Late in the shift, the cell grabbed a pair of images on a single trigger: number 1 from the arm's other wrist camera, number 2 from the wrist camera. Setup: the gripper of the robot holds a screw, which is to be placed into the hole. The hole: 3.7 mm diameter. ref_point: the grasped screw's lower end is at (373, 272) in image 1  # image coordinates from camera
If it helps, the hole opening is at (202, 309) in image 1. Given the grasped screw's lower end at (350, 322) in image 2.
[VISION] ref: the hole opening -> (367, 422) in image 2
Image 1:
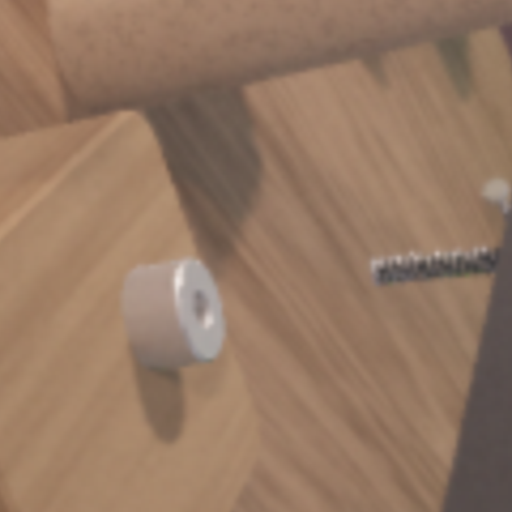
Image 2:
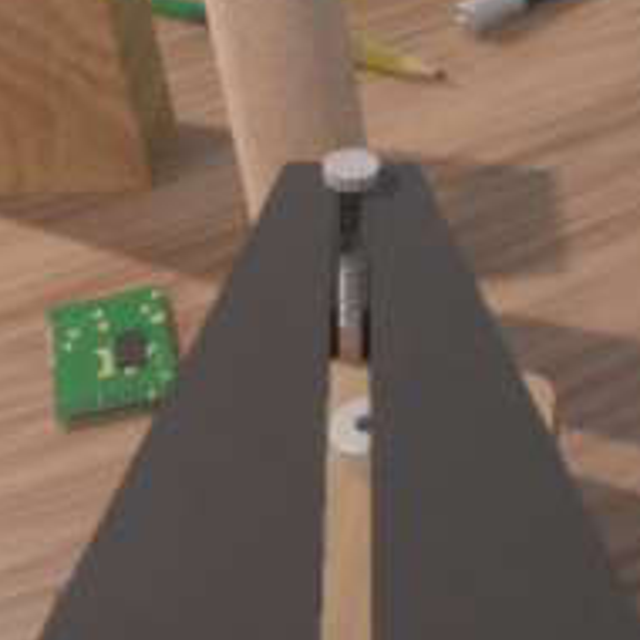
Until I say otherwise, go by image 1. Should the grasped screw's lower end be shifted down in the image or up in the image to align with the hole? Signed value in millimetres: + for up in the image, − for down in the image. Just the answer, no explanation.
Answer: 0

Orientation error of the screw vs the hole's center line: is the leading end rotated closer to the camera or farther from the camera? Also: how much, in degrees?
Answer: Closer, 5°

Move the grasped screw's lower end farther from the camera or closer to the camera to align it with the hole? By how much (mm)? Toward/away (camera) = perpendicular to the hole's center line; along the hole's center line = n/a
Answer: Closer, 1 mm

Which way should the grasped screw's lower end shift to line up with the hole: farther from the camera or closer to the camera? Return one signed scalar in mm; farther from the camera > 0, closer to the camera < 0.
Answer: -1

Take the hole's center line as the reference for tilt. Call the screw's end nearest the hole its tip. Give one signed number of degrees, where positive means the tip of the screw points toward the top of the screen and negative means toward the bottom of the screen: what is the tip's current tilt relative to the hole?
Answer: 6

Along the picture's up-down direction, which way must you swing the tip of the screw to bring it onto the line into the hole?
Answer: Downward
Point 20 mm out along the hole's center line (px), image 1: (377, 276)
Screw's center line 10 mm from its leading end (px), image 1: (469, 263)
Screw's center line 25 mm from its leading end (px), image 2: (351, 172)
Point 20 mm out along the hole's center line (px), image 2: (349, 323)
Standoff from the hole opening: 19 mm
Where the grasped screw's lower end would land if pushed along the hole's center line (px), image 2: (367, 418)
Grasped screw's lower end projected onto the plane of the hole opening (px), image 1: (204, 304)
